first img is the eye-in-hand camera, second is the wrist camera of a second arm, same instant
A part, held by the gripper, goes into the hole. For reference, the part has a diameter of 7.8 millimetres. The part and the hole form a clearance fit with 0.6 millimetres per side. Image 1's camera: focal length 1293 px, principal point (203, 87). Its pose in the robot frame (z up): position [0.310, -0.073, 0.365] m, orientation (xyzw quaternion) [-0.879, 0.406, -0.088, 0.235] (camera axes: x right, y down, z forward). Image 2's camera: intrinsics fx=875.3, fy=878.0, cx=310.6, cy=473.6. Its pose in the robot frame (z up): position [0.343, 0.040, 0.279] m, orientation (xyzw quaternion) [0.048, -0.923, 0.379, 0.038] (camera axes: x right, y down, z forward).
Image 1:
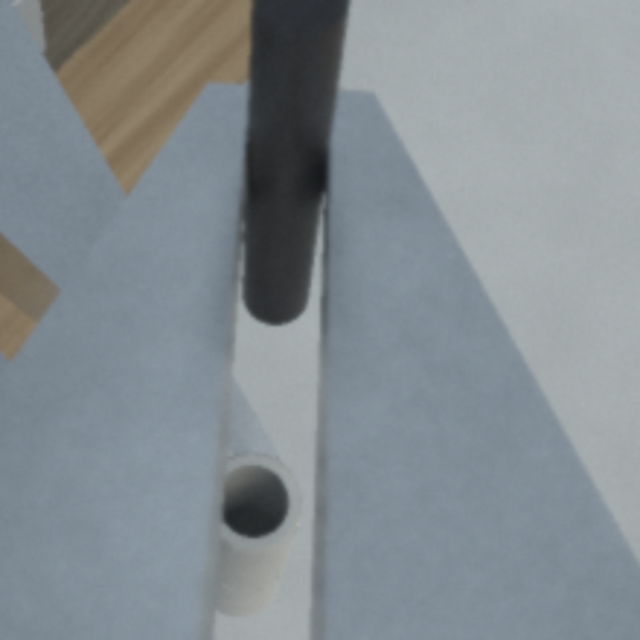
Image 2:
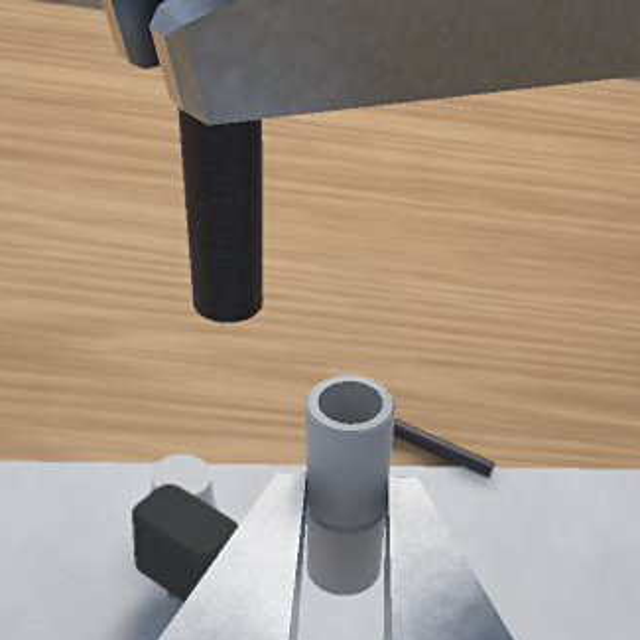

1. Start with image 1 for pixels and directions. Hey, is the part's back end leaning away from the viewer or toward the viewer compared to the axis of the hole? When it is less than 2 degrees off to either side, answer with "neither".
neither

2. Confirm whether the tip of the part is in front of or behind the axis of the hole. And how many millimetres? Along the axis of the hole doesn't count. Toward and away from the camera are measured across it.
Behind, 17.2 mm

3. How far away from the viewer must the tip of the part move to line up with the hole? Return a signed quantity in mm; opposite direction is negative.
-17.2
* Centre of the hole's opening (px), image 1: (253, 500)
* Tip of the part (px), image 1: (275, 294)
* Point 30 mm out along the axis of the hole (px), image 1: (270, 416)
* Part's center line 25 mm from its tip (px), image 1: (284, 190)
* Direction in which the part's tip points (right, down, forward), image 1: [0.01, 0.55, 0.84]
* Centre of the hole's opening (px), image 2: (350, 402)
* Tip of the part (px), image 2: (228, 301)
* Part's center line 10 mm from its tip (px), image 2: (224, 221)
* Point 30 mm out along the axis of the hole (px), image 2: (359, 199)
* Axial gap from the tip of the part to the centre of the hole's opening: 22.7 mm
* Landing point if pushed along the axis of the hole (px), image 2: (240, 448)
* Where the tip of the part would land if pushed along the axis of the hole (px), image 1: (262, 368)
